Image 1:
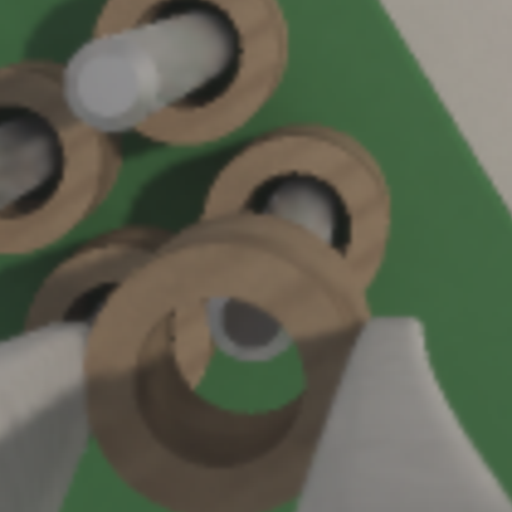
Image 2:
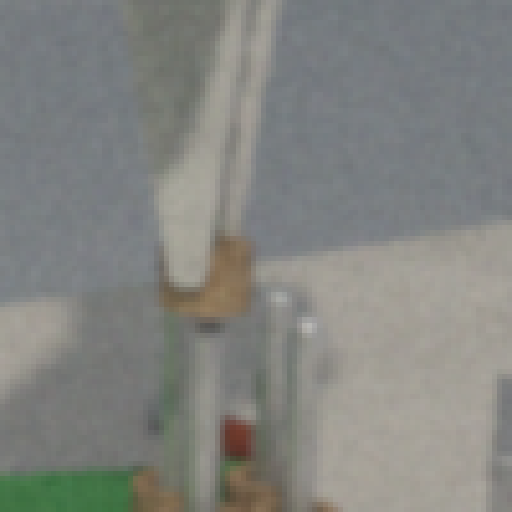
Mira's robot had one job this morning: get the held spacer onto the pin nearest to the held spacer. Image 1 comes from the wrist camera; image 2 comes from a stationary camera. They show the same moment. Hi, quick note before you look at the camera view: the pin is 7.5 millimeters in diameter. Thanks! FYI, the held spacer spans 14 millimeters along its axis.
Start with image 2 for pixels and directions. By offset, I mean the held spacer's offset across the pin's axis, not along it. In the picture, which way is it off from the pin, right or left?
left

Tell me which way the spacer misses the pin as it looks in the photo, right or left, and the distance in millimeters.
Left, 0.7 millimeters

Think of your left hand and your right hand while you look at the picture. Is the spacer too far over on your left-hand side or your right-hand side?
It's too far over on the left-hand side.
